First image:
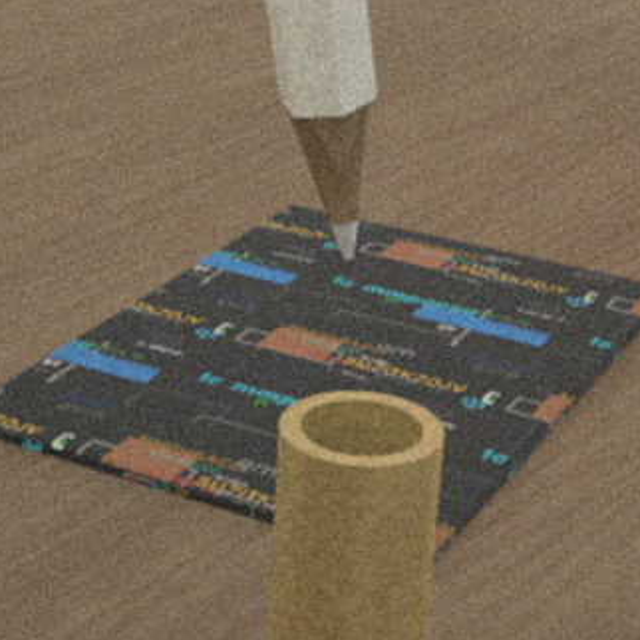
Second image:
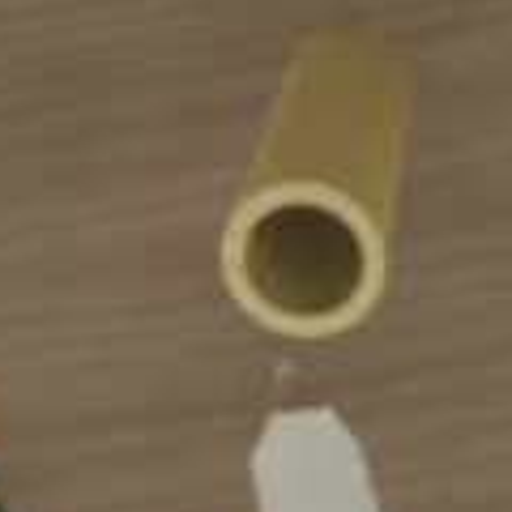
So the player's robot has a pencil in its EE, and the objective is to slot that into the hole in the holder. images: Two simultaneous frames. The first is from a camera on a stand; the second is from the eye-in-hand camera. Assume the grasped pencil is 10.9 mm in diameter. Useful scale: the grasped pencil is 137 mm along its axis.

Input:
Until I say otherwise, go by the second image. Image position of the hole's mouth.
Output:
(303, 261)
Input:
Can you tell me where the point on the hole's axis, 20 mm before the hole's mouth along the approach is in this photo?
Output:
(285, 329)
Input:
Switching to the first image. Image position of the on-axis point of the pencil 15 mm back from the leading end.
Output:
(333, 138)
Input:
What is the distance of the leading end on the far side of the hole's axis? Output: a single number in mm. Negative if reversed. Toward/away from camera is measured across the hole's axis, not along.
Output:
3.2
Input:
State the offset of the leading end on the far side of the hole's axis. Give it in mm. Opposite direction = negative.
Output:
3.2
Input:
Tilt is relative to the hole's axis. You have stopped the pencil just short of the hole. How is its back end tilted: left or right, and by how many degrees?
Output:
Left, 10°
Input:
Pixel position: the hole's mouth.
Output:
(361, 427)
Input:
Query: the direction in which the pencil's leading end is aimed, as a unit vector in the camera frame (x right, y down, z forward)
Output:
[0.14, 0.85, 0.51]
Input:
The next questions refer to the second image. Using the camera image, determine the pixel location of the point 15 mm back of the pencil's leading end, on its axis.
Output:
(300, 429)
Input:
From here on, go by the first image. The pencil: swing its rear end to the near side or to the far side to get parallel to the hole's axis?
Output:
far side
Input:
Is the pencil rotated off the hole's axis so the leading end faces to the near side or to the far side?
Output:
far side
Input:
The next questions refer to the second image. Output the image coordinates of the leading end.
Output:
(284, 365)
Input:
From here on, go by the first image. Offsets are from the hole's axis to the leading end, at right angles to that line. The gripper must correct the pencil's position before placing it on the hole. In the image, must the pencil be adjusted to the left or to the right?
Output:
To the right
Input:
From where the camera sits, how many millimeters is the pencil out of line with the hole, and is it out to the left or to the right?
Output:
2.9 mm, to the left
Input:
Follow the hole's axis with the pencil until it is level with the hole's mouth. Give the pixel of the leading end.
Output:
(338, 413)
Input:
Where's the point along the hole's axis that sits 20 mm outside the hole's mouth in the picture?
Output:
(372, 269)
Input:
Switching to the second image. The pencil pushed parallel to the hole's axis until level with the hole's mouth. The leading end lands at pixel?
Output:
(302, 294)
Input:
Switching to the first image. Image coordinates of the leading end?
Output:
(348, 257)
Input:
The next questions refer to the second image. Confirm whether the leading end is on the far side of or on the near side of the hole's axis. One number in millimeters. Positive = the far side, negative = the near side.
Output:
4.2
